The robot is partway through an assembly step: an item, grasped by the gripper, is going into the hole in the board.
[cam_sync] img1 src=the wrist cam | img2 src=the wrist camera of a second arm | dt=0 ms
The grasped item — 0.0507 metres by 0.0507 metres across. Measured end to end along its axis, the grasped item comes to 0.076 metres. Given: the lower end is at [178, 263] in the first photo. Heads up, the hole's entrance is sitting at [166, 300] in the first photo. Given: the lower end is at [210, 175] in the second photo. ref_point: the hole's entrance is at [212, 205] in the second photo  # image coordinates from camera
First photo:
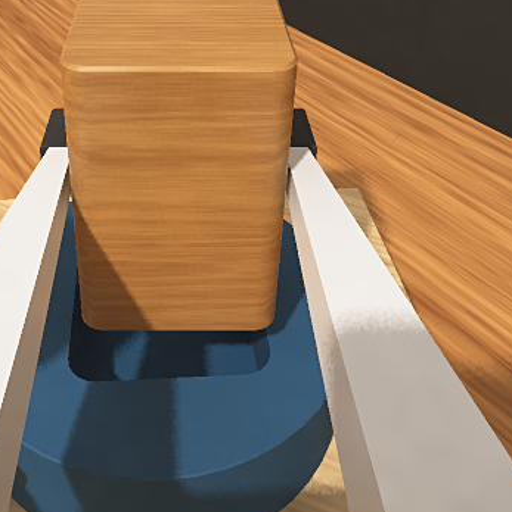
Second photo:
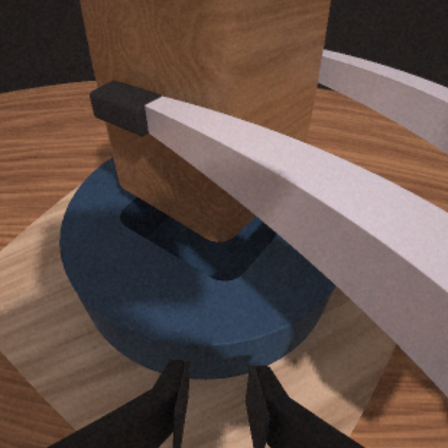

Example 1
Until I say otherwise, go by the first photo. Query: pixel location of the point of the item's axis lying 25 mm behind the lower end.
[178, 193]
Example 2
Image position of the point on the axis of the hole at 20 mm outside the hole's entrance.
[166, 247]
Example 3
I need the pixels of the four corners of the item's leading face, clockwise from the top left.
[101, 210], [255, 210], [273, 330], [82, 330]
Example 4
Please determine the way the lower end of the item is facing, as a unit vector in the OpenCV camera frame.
[0.00, 0.88, 0.48]
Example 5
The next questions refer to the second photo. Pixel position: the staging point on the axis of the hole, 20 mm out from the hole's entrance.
[211, 163]
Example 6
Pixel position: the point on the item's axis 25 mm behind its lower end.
[210, 116]
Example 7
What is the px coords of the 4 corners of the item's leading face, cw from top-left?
[116, 183], [203, 126], [302, 172], [221, 247]
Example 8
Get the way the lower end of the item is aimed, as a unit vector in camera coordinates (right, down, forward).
[0.02, 0.52, 0.86]
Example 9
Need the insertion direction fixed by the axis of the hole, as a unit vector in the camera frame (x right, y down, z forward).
[0.03, 0.52, 0.86]
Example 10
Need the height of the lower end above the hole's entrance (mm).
11.0
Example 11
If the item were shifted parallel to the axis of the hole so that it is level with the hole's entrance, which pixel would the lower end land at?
[211, 197]
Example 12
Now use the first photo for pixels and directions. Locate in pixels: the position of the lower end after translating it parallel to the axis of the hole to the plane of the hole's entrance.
[178, 292]
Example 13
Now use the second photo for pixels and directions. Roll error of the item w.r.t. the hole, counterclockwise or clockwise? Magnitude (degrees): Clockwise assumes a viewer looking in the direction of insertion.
3 degrees clockwise
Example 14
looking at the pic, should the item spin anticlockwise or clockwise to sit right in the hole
anticlockwise
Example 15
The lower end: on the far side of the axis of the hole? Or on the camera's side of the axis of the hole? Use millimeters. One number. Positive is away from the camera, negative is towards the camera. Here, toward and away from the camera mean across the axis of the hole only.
4.7
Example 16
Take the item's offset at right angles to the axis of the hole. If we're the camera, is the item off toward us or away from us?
away from us
